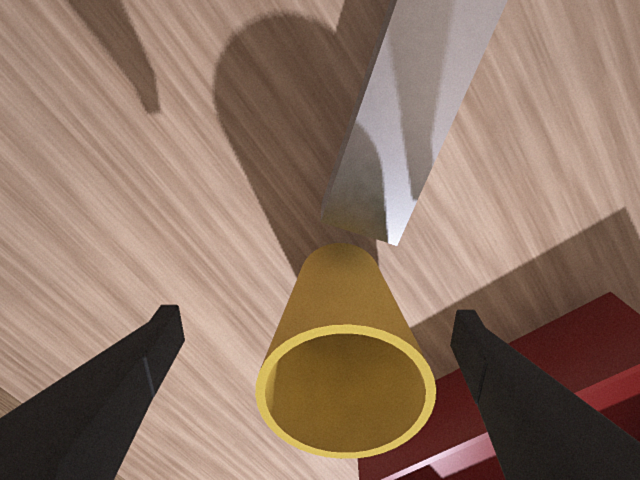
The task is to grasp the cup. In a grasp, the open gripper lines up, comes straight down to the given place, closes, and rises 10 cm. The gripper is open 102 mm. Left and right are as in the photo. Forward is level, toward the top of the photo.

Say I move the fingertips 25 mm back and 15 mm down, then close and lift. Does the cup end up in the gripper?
Yes.

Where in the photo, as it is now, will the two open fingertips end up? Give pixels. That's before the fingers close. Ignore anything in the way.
[204, 348] and [434, 352]

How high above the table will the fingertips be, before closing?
54 mm

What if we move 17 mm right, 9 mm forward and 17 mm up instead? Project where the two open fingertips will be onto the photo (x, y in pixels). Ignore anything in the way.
[211, 331] and [525, 337]

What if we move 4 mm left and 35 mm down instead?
[200, 276] and [420, 280]

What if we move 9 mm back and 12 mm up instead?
[174, 365] and [458, 371]

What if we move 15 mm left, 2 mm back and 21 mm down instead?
[167, 296] and [403, 300]

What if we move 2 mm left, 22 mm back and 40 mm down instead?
[214, 311] and [418, 314]

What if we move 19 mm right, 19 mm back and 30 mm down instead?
[250, 318] and [467, 322]

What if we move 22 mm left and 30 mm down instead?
[158, 282] and [384, 285]

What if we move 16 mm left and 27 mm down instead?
[168, 285] and [397, 289]
